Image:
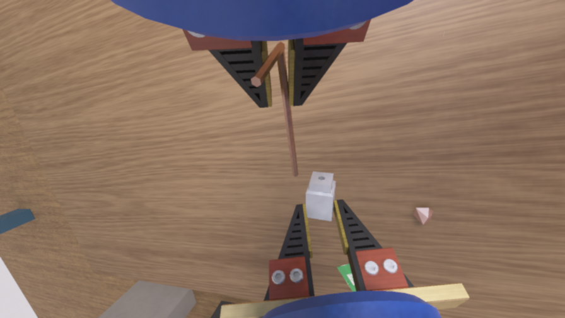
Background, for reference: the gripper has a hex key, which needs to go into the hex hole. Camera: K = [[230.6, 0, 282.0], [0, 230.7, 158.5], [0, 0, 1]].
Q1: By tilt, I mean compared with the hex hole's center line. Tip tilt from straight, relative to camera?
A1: 17° away from the camera.
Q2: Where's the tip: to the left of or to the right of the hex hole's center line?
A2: Left
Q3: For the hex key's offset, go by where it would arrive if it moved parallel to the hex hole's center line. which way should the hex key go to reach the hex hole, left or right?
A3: right
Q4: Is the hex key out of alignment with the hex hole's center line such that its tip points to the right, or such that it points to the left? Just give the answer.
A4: Right
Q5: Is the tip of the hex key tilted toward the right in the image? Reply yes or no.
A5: yes
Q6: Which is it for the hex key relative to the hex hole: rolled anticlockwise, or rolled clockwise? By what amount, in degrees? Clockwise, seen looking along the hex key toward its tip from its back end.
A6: Unclear from this view: probably between 30 deg clockwise and 42 deg anticlockwise. A closer look or another angle would help.
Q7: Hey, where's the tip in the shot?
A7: (295, 174)
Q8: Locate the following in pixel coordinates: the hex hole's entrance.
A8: (321, 178)
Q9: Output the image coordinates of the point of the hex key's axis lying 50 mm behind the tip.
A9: (285, 95)
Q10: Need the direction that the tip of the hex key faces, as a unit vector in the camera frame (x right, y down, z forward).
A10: [0.12, 0.70, 0.71]
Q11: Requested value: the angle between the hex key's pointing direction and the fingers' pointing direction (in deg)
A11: 21 deg
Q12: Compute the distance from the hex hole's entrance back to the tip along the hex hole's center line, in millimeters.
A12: 0.6 mm
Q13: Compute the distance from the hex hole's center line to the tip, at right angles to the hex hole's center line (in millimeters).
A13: 14.6 mm
